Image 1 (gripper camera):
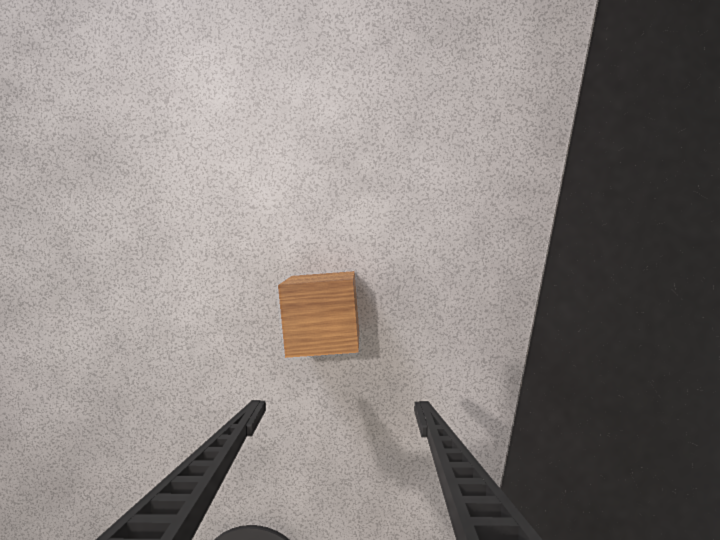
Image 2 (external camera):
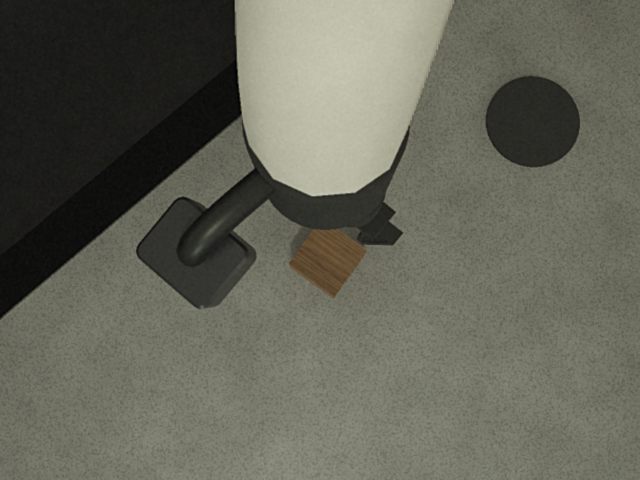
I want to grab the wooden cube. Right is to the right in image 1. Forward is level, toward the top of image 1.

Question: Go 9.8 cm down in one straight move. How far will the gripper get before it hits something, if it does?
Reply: About 8.6 cm
